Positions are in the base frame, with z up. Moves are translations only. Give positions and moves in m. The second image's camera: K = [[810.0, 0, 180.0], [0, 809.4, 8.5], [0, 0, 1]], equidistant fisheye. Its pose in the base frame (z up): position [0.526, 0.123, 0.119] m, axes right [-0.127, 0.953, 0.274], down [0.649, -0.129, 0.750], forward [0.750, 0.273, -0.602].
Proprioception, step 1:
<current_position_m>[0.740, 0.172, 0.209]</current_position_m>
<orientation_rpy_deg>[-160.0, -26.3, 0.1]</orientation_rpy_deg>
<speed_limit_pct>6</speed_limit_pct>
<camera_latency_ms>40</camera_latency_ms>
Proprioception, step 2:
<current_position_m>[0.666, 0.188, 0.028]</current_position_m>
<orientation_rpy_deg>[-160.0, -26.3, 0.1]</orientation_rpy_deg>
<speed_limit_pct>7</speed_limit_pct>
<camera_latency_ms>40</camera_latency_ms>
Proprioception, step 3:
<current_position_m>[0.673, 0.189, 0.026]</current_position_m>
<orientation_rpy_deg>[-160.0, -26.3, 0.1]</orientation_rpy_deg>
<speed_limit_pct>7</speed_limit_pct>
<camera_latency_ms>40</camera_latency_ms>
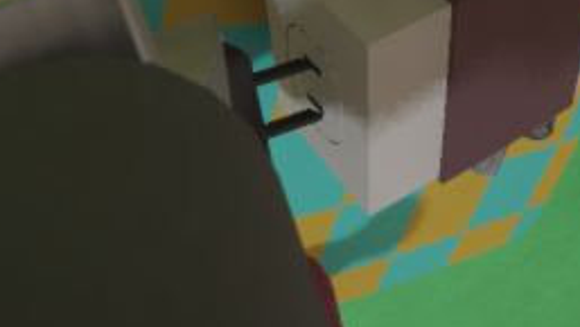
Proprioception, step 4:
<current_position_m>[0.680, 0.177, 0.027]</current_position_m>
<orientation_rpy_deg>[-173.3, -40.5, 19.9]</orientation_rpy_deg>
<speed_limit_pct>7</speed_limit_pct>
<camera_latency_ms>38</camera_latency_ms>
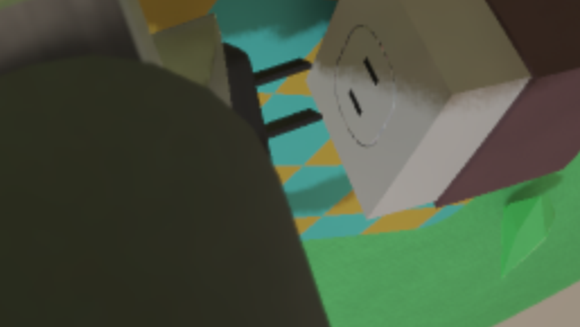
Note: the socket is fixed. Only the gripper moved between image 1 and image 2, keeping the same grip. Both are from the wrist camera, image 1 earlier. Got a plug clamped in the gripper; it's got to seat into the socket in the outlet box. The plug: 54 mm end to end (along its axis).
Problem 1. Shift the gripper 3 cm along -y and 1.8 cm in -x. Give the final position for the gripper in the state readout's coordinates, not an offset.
[0.662, 0.147, 0.027]
